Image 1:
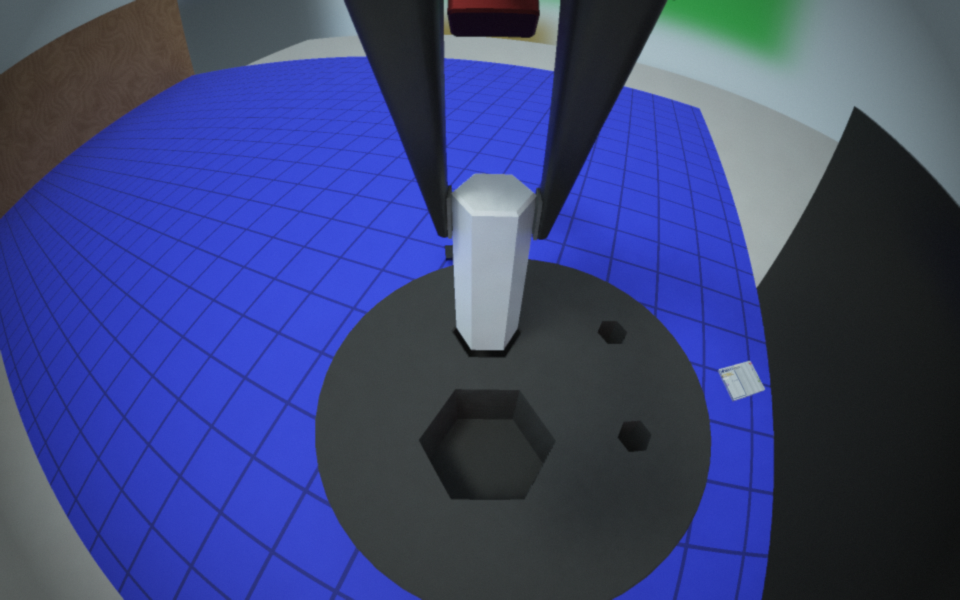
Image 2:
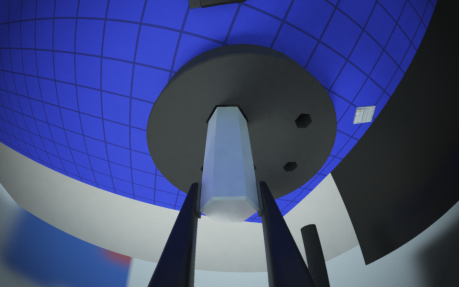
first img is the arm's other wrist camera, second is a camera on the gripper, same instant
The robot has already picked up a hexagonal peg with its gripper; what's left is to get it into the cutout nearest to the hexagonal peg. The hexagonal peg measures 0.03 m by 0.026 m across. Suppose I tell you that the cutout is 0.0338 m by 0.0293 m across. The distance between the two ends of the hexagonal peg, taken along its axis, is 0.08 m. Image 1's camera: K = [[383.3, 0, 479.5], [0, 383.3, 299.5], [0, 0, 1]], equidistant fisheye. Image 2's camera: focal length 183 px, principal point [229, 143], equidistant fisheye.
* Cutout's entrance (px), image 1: [487, 331]
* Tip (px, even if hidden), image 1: [487, 329]
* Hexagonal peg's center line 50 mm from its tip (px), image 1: [491, 254]
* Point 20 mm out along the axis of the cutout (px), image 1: [488, 305]
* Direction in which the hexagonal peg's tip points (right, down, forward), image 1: [-0.02, 0.65, 0.76]
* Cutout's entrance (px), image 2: [227, 121]
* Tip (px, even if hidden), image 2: [227, 120]
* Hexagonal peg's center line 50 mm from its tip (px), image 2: [228, 167]
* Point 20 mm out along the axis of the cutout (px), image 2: [227, 136]
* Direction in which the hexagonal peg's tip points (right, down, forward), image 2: [-0.02, -0.65, 0.76]
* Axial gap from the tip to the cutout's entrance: 0.0 cm
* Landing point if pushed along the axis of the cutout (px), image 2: [227, 120]
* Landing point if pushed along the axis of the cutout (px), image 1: [487, 329]

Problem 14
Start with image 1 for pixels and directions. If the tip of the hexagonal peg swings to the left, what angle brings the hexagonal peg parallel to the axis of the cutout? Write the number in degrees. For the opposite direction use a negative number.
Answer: 0

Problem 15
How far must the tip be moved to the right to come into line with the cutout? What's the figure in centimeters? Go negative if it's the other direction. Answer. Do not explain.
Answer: 0.0

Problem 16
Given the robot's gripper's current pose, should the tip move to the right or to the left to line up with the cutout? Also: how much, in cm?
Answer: 0.0 cm

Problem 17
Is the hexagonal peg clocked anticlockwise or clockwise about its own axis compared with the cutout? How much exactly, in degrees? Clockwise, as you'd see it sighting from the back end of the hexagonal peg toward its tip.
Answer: 0 deg

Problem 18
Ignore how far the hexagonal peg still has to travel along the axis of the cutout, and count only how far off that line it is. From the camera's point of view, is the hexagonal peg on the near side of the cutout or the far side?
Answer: The far side.

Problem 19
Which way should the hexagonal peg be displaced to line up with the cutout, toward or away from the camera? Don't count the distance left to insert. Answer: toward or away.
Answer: toward
